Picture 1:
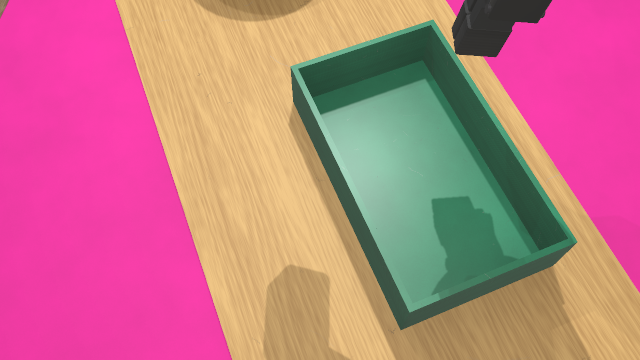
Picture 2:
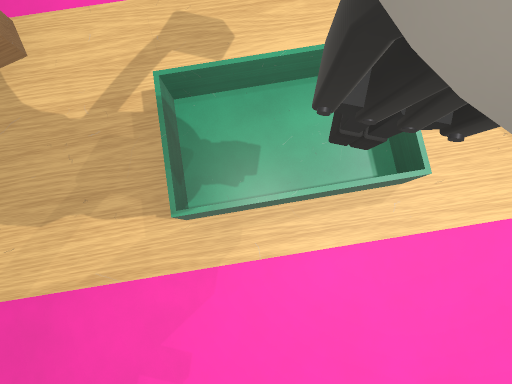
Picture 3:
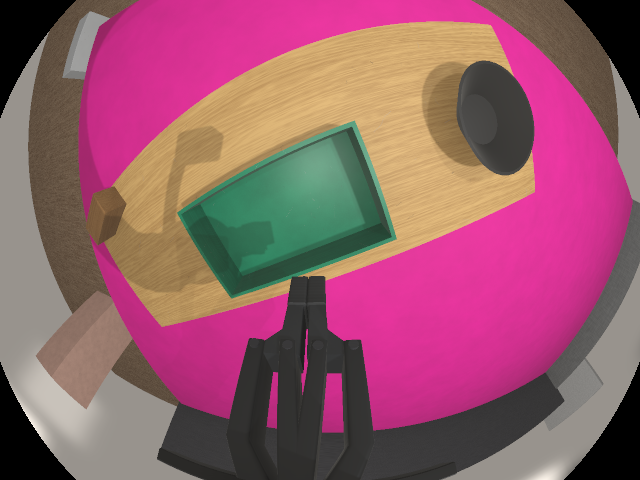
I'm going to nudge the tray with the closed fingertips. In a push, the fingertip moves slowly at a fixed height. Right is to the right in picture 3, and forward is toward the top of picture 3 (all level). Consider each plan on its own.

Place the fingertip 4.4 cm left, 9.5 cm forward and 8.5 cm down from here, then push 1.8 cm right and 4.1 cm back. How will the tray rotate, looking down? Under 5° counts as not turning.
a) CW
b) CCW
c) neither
a

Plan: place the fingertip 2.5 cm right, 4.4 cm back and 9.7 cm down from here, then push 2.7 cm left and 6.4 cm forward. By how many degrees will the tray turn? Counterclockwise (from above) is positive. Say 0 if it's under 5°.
19

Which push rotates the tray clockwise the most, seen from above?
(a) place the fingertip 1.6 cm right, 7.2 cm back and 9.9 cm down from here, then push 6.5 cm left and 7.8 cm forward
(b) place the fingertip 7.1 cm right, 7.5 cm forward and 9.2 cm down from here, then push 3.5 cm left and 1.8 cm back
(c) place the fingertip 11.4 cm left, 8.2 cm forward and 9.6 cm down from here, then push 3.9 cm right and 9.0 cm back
(a)

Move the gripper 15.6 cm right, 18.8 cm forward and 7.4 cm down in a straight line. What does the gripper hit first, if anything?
The bowl
